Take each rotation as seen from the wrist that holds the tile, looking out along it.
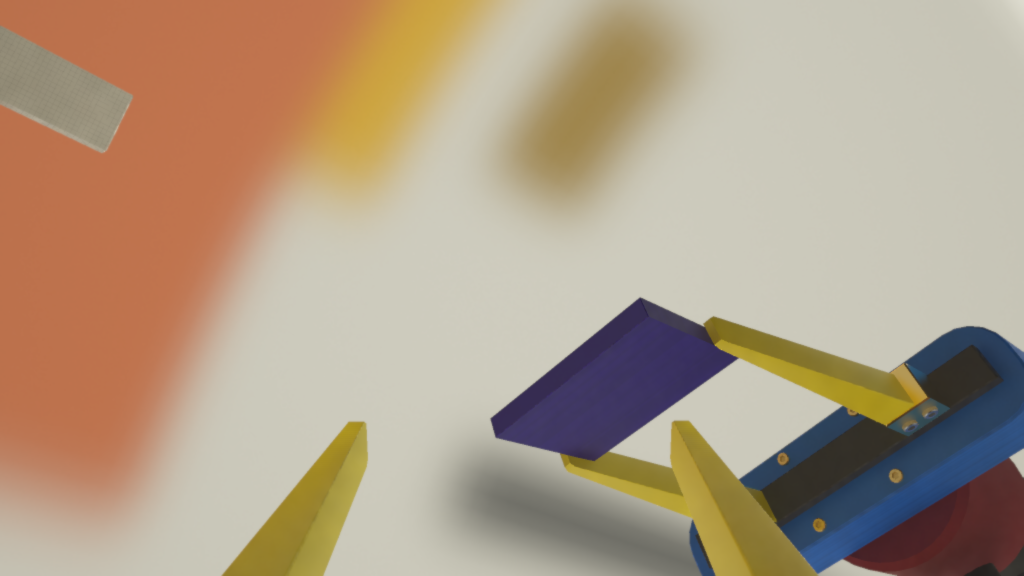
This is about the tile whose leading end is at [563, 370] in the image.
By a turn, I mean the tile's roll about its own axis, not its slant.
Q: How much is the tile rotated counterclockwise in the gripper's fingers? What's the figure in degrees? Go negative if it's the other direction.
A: 3
